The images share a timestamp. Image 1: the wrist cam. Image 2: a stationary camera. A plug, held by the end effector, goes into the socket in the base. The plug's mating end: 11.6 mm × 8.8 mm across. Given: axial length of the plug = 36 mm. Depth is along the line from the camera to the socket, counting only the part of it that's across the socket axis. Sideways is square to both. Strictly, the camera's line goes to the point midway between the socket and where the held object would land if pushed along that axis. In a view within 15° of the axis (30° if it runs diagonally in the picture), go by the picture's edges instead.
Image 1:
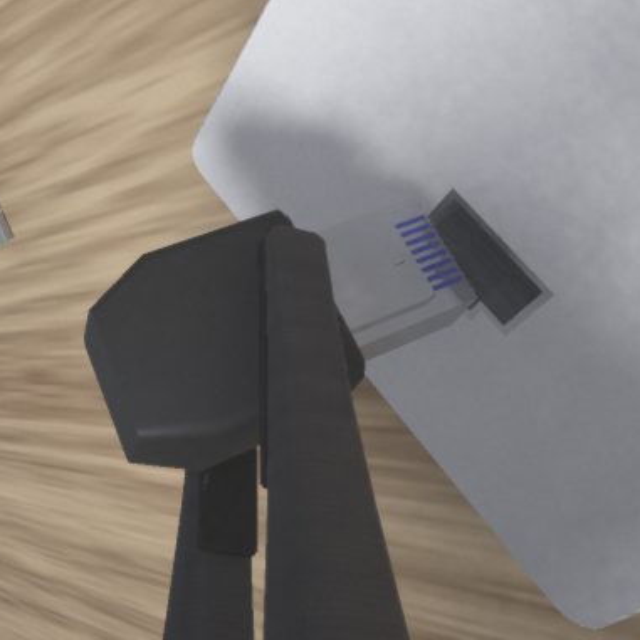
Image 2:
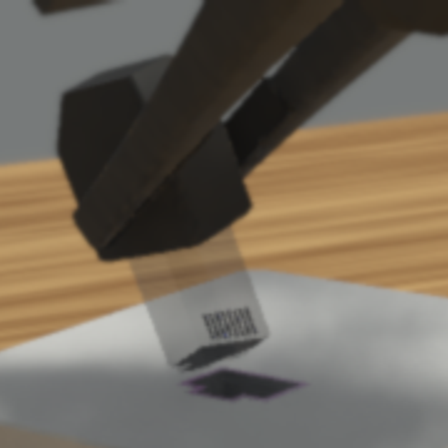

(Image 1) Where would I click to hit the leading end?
(435, 259)
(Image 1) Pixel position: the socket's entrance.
(479, 262)
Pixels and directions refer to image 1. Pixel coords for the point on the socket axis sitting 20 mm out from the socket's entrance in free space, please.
(360, 358)
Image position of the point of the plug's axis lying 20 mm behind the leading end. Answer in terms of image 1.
(264, 325)
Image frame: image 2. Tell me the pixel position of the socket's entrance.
(243, 384)
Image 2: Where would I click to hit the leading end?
(220, 352)
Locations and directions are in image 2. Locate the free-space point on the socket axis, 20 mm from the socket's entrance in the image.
(238, 221)
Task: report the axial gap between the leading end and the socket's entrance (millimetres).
3.8
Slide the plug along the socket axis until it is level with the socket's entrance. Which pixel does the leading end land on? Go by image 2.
(221, 381)
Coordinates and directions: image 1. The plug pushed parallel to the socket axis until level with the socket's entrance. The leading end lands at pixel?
(455, 244)
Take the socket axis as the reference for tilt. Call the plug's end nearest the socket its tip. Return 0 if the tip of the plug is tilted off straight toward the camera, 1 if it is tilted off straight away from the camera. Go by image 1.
0
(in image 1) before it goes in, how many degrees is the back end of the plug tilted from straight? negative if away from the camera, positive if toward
-12°
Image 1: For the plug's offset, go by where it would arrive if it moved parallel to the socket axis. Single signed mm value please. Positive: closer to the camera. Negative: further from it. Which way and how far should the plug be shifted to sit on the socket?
1.0
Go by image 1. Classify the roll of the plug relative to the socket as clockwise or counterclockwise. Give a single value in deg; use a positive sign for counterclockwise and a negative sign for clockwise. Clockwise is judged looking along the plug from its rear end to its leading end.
0
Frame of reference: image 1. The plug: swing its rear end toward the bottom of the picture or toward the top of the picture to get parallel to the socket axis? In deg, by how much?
13° down
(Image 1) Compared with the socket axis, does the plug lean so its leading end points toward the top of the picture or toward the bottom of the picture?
Down
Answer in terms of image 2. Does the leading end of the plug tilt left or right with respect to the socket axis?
Right
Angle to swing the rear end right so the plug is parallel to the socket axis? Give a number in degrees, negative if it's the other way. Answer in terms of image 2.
+18
